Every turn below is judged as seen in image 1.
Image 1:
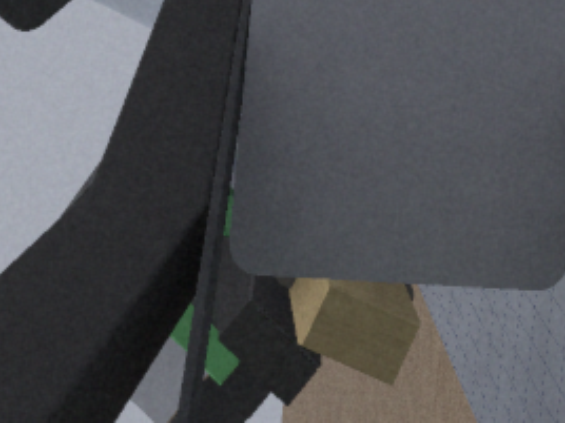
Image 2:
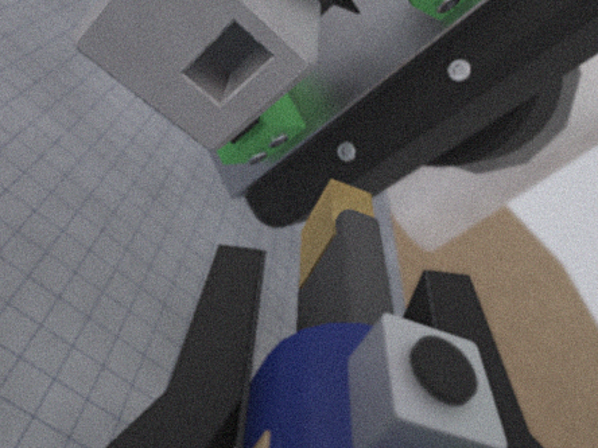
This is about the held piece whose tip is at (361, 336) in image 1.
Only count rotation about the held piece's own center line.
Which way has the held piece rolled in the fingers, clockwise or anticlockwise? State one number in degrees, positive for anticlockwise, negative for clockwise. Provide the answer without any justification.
15.9
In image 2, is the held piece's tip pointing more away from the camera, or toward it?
away
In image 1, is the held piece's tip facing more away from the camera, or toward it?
toward
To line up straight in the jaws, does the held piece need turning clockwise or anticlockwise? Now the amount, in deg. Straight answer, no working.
clockwise, 15.9°
